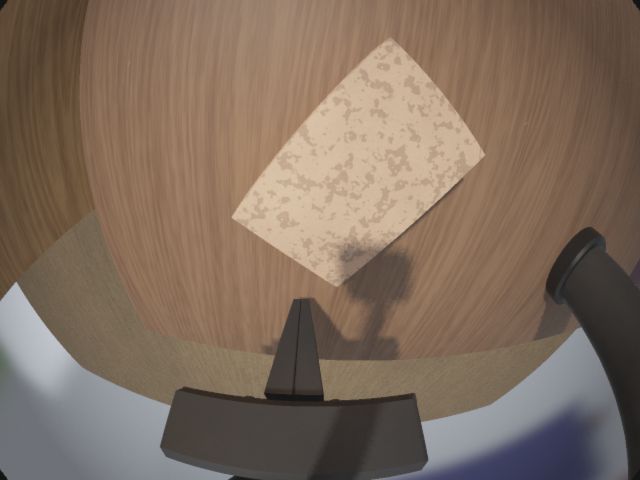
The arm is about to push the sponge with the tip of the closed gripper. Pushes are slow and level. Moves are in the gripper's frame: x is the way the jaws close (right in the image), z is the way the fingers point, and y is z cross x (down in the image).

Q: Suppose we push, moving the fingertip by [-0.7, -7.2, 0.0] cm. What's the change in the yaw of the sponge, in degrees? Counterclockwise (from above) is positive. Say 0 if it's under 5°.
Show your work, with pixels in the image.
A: The push goes from [301, 302] to [281, 198].
In the image, it goes mostly up.
The center of mass is at [357, 170].
The push's line passes left of the center of mass.
Pushing up, left of the center of mass, turns it clockwise.
Answer: -20
